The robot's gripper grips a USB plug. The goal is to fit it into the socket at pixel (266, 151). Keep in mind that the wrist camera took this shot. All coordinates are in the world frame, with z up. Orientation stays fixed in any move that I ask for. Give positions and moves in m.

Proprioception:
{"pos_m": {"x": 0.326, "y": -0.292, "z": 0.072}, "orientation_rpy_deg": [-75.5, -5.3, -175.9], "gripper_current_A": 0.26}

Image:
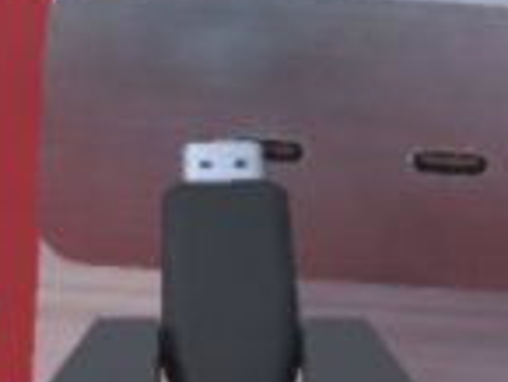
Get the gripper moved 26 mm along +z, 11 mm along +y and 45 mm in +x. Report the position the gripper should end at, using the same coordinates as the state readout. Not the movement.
{"x": 0.371, "y": -0.281, "z": 0.098}
